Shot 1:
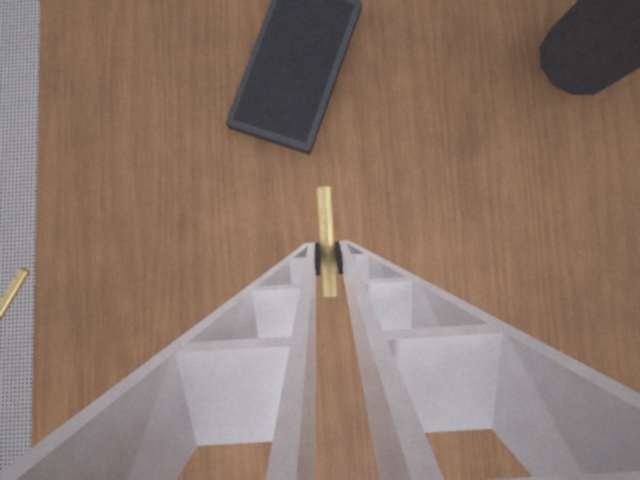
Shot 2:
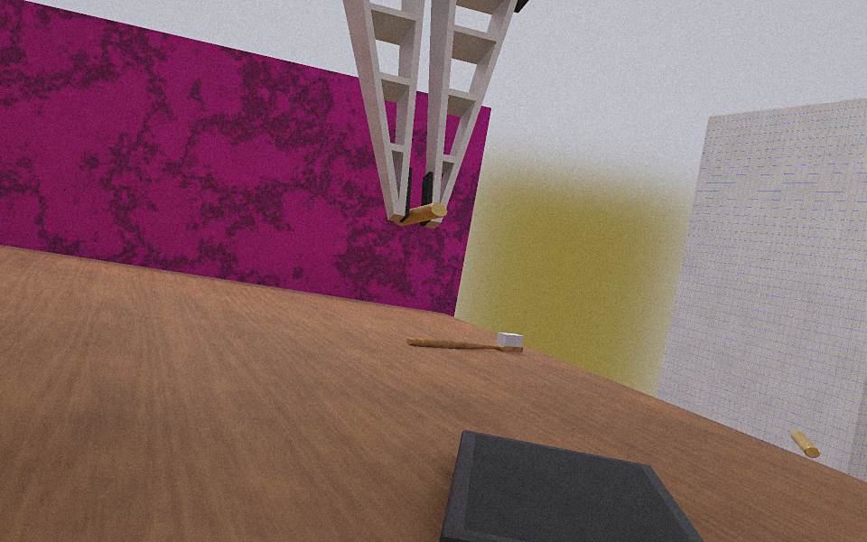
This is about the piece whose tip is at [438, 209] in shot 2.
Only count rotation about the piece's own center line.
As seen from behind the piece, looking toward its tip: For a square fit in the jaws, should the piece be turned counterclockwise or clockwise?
Clockwise
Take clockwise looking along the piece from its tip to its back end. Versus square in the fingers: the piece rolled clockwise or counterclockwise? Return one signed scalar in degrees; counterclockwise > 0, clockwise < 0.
-11.8
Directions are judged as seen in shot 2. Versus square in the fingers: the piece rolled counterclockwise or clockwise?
Clockwise
